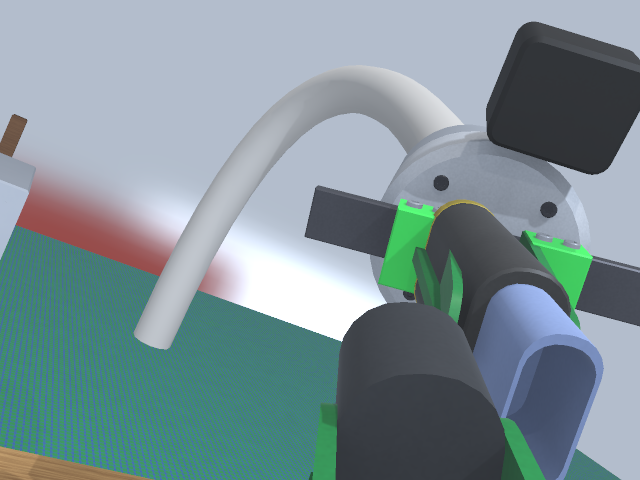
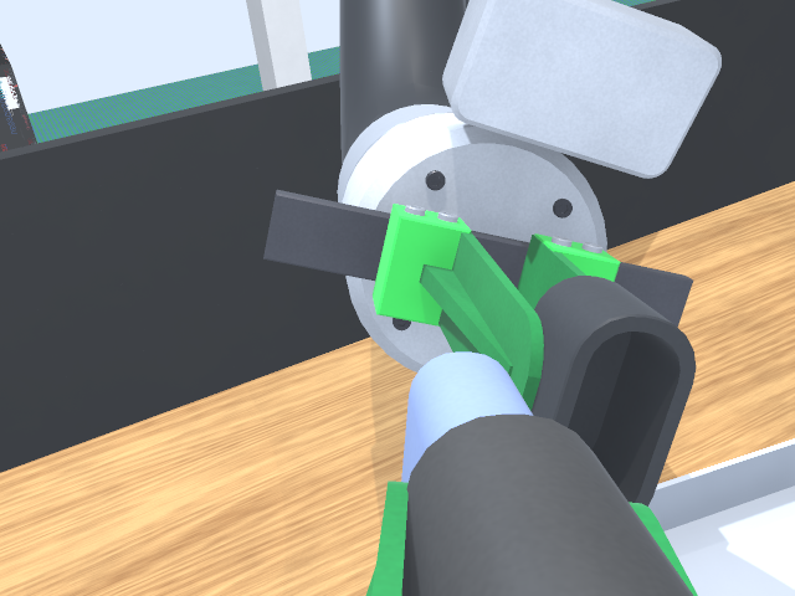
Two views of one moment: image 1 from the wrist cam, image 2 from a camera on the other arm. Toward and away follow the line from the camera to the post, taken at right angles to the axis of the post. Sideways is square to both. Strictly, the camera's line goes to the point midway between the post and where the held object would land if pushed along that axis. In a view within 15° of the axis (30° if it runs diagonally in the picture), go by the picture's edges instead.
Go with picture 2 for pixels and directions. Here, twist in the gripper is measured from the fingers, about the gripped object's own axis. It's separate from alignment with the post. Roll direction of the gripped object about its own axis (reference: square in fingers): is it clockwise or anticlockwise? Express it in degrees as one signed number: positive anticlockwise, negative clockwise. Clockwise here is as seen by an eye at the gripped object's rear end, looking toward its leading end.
+1
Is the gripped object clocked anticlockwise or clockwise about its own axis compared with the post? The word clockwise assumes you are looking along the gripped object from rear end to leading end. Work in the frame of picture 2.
anticlockwise
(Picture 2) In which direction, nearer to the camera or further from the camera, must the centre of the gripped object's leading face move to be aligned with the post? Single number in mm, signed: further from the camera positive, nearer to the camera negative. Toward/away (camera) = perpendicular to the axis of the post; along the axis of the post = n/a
-13.4
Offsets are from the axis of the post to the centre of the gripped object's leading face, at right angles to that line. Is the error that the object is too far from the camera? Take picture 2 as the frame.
Yes
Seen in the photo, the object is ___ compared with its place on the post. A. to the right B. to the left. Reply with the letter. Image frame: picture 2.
A
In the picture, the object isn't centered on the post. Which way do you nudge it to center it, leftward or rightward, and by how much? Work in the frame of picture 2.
Leftward, 20.7 mm
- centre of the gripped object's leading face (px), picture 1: (398, 414)
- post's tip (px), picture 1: (543, 419)
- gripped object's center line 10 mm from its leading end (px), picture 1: (404, 454)
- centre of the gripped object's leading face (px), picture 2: (614, 431)
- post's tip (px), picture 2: (454, 460)
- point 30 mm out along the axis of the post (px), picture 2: (425, 373)
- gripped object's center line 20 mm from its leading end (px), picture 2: (572, 379)
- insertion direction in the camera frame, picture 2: [0.09, 0.28, -0.95]
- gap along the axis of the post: 9.4 mm
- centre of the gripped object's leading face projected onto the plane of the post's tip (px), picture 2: (639, 462)
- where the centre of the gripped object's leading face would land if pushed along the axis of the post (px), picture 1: (394, 384)
